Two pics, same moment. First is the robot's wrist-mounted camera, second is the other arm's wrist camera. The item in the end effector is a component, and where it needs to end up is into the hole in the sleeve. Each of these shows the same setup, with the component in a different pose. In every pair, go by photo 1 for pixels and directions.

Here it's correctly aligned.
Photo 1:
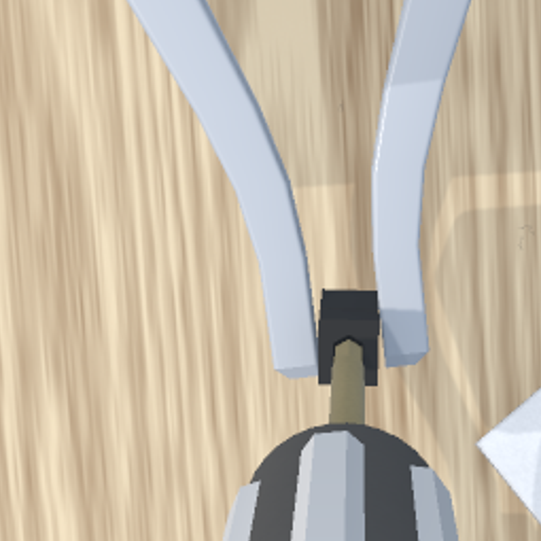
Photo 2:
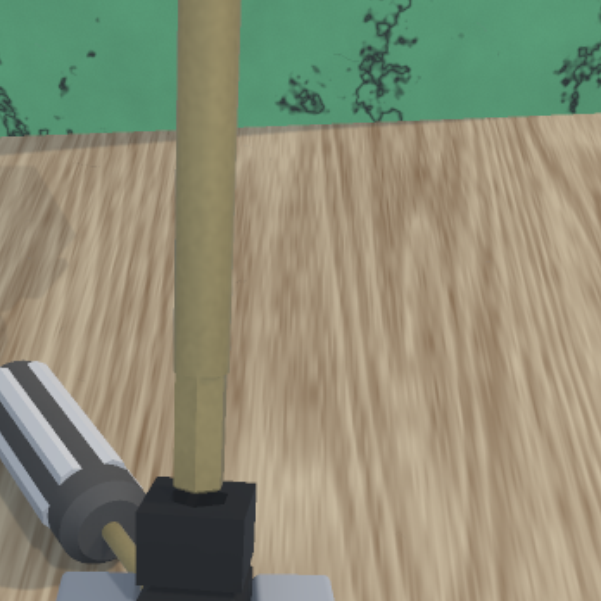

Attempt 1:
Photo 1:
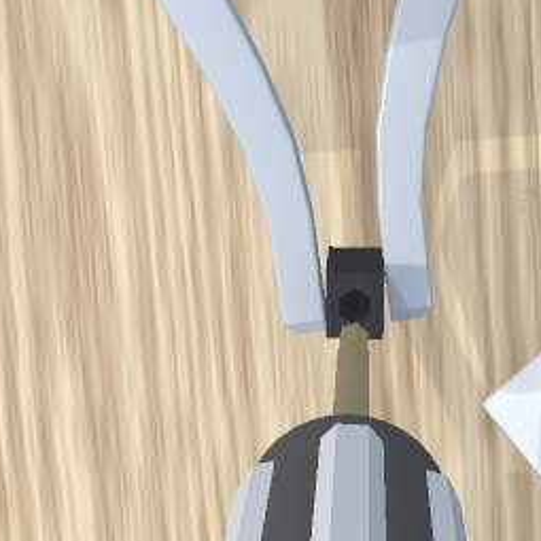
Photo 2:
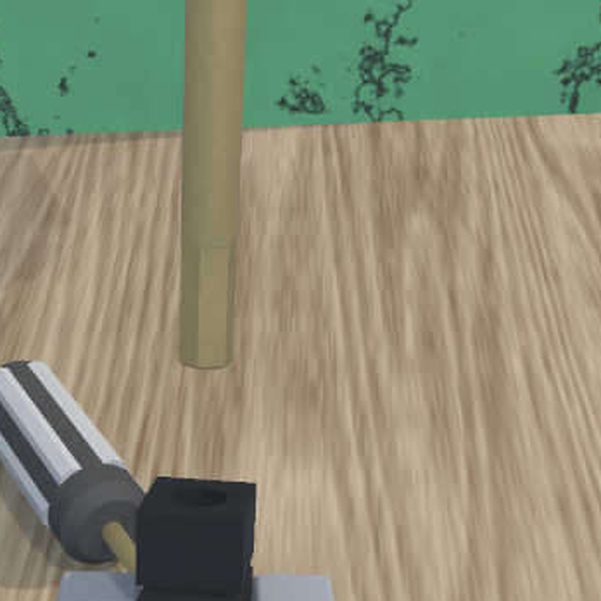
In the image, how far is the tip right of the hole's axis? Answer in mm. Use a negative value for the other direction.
-0.1
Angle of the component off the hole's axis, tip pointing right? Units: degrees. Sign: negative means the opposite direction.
0
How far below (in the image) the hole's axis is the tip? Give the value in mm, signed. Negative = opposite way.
2.1
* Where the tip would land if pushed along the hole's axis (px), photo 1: [354, 320]
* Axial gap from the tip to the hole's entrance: 11.0 mm

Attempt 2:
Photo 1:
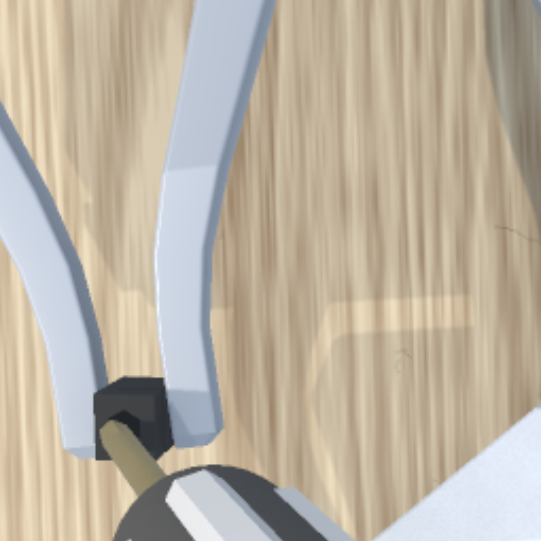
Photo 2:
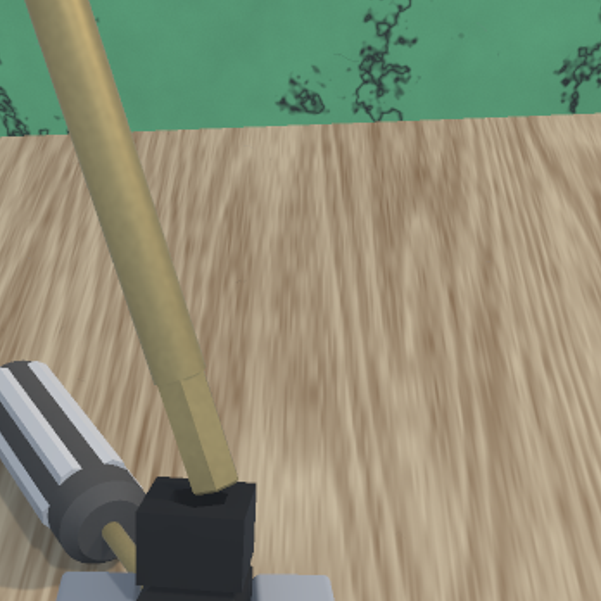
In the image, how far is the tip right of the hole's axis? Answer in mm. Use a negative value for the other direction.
-1.5
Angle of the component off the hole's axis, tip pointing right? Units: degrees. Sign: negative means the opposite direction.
-20
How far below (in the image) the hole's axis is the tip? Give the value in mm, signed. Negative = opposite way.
0.8
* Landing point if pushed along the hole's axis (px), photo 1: [115, 433]
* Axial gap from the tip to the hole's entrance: 0.8 mm

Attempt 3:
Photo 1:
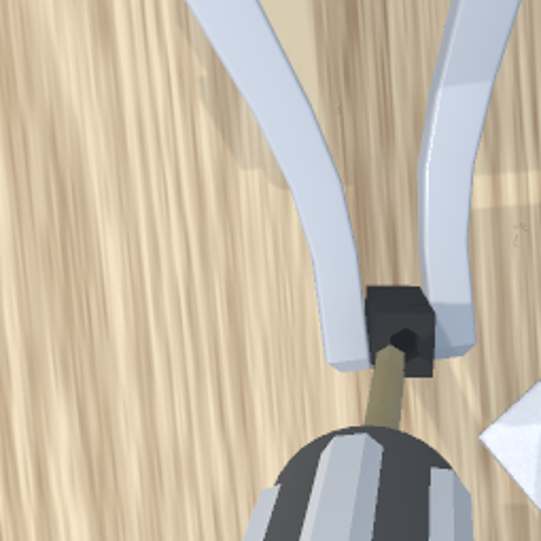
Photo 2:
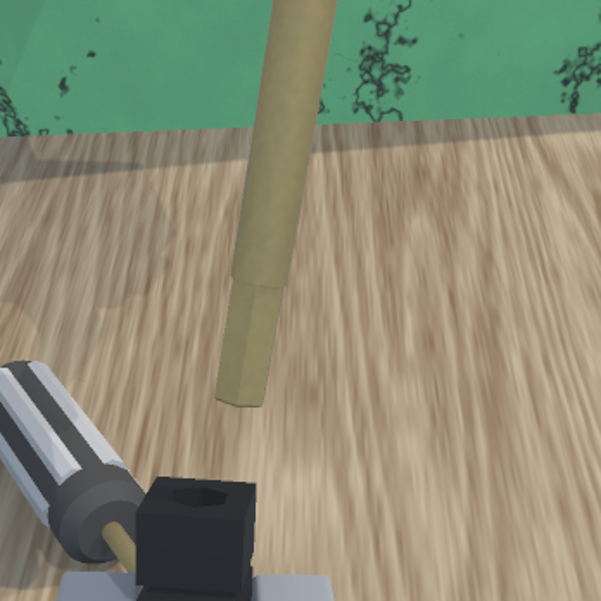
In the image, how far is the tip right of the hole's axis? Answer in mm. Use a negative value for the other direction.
-3.2
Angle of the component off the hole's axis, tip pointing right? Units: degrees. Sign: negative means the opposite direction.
7
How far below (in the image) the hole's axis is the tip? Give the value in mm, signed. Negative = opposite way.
0.1
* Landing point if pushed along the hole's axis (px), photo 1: [385, 346]
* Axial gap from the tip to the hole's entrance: 8.6 mm

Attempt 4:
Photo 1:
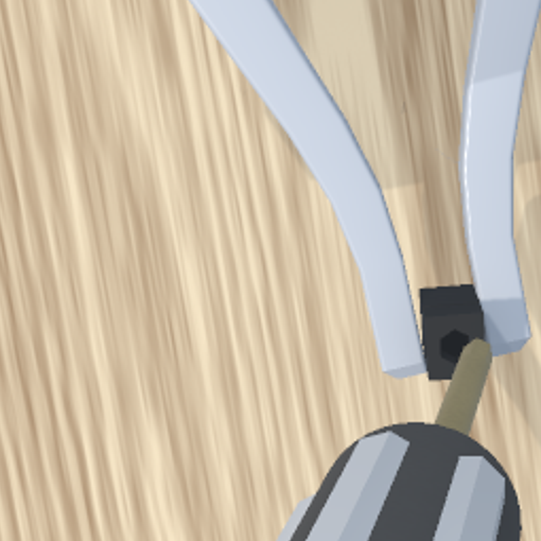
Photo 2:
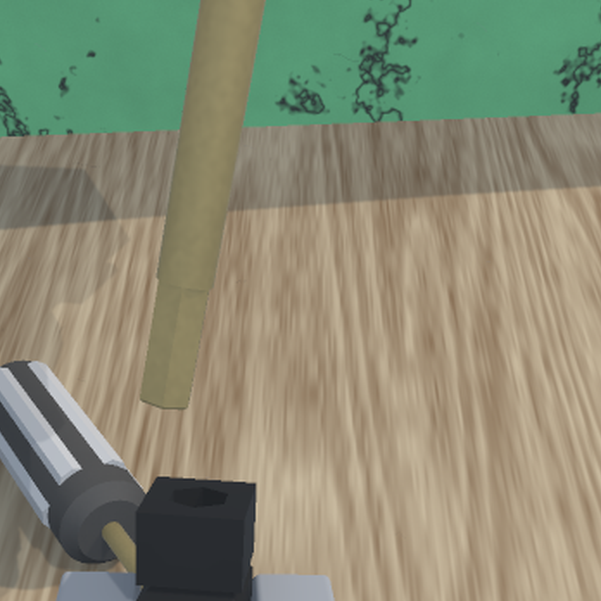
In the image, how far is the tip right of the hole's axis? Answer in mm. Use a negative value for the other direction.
2.9
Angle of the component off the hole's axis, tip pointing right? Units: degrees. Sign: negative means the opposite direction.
9
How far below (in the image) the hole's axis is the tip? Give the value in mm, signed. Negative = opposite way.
-1.1
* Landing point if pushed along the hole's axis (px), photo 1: [474, 340]
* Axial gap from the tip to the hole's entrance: 8.4 mm

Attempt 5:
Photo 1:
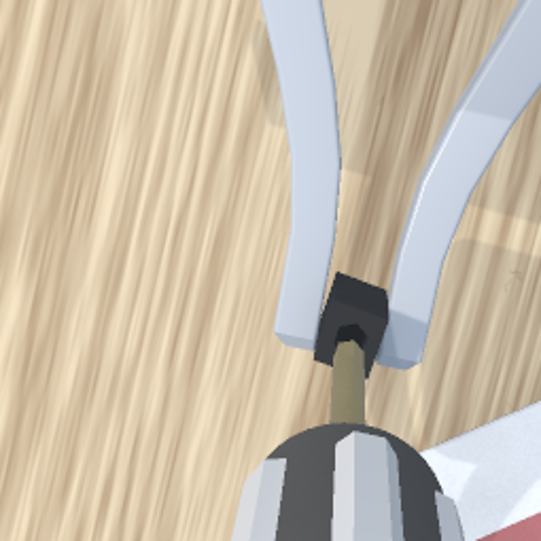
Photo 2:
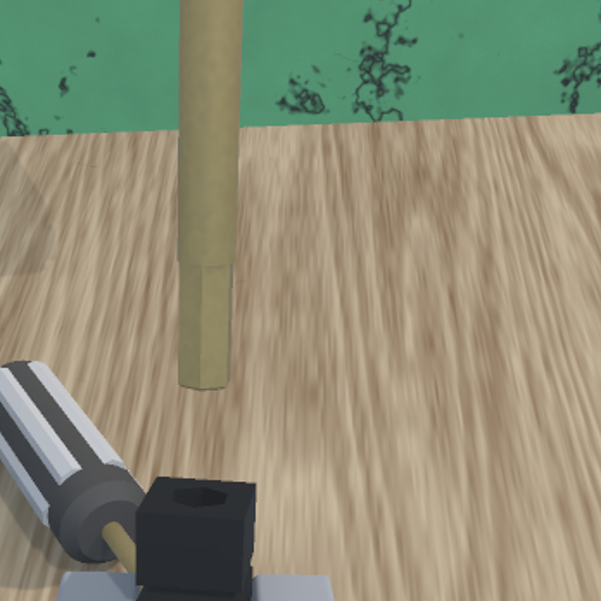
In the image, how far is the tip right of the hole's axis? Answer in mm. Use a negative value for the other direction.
-0.2
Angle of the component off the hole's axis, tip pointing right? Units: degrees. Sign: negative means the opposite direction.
0
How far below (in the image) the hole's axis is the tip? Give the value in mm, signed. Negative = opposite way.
-0.2
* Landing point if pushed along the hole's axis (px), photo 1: [349, 339]
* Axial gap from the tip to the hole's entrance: 9.8 mm
